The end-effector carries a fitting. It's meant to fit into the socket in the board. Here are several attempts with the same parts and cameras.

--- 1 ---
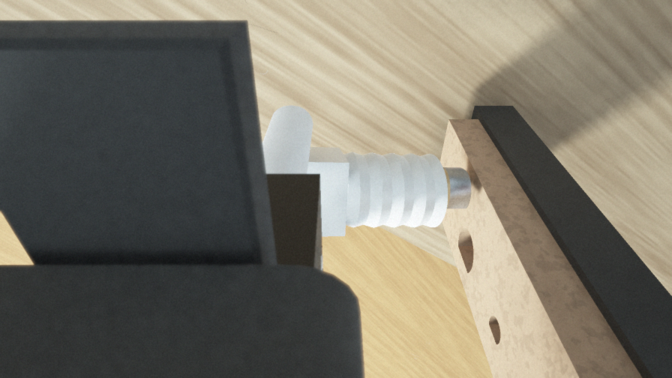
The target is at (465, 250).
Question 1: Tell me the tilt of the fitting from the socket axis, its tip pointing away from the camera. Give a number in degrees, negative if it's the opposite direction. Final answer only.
7
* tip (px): (460, 190)
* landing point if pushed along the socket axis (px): (474, 190)
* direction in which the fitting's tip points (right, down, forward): [0.99, 0.01, 0.12]

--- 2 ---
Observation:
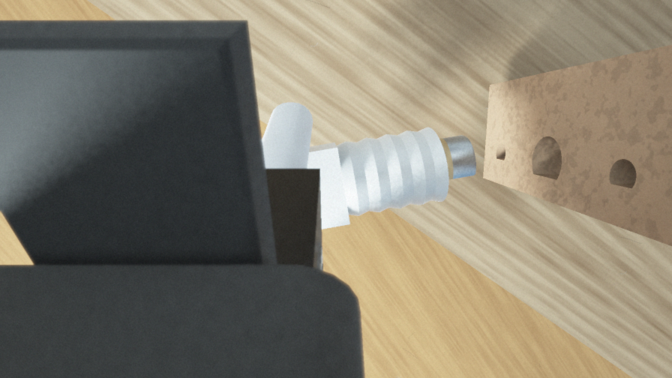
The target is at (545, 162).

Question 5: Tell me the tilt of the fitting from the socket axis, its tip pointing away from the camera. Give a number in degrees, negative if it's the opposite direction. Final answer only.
0
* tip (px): (466, 158)
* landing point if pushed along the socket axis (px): (543, 158)
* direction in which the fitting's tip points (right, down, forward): [0.99, -0.17, 0.01]

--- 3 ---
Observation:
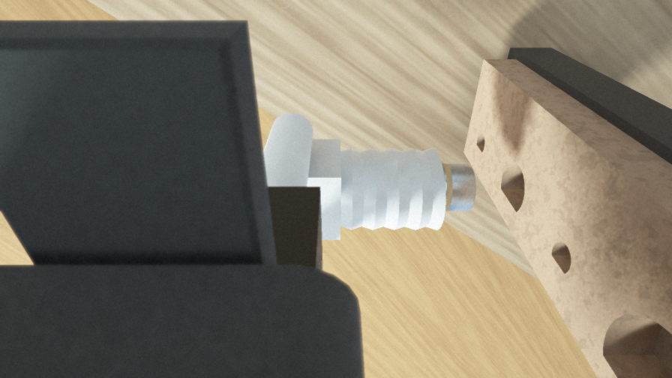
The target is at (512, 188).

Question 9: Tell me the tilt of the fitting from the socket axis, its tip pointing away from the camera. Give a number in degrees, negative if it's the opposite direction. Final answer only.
0
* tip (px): (467, 188)
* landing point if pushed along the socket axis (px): (512, 188)
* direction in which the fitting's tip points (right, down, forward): [1.00, 0.00, 0.00]

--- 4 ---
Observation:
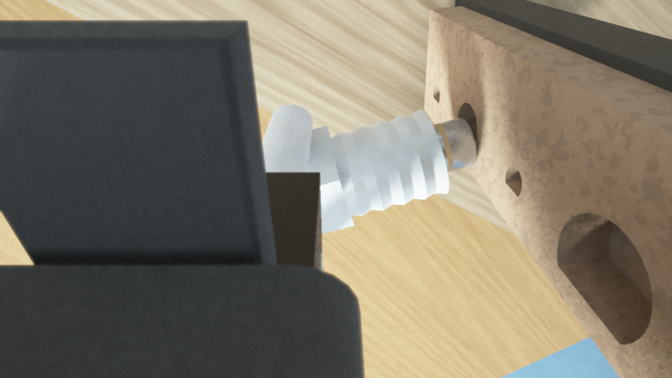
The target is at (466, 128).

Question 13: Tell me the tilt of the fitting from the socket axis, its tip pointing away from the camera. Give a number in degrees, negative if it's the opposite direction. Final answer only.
-4
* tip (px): (466, 141)
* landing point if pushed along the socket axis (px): (470, 140)
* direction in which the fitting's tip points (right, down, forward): [0.96, -0.26, -0.06]

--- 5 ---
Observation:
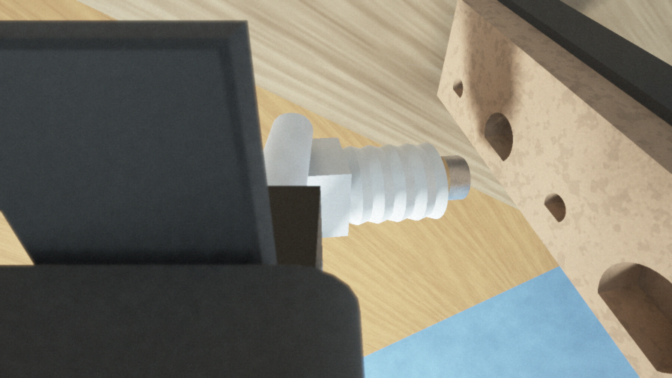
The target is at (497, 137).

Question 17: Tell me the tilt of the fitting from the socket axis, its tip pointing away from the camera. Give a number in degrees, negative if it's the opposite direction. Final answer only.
1
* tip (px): (459, 177)
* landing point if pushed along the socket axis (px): (491, 173)
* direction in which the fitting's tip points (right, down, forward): [0.99, -0.06, 0.15]

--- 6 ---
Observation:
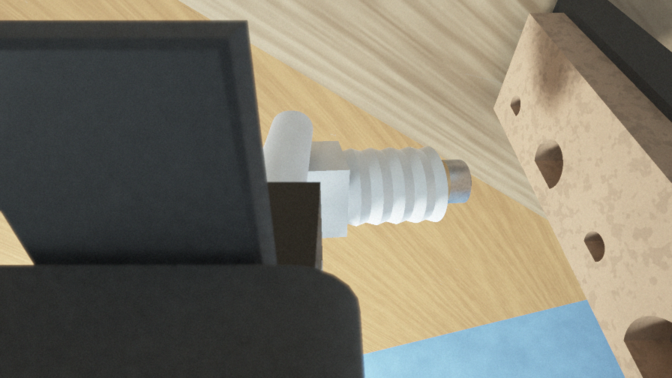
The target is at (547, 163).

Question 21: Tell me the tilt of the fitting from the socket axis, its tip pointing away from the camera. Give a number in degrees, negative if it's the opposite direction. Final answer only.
7
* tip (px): (461, 182)
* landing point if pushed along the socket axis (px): (536, 181)
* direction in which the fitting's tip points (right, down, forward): [0.99, -0.04, 0.13]

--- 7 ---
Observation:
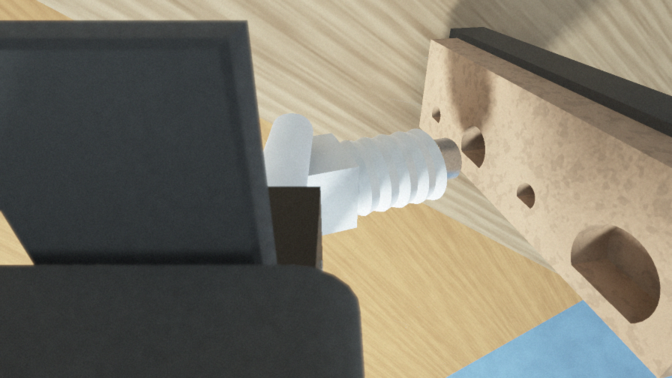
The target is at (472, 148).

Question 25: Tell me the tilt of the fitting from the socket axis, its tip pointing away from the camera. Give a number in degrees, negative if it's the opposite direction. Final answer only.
7
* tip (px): (449, 158)
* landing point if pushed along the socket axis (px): (473, 156)
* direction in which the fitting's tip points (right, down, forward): [0.94, -0.19, 0.28]

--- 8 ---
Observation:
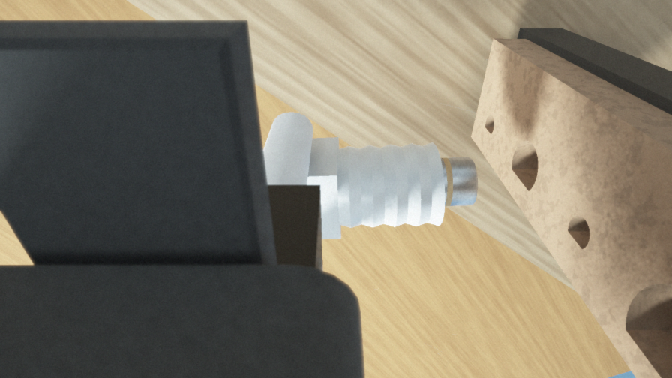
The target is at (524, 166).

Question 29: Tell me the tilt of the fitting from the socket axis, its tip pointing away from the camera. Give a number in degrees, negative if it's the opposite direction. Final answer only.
-3
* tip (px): (470, 181)
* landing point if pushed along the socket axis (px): (523, 182)
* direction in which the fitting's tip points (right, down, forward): [1.00, -0.03, -0.06]
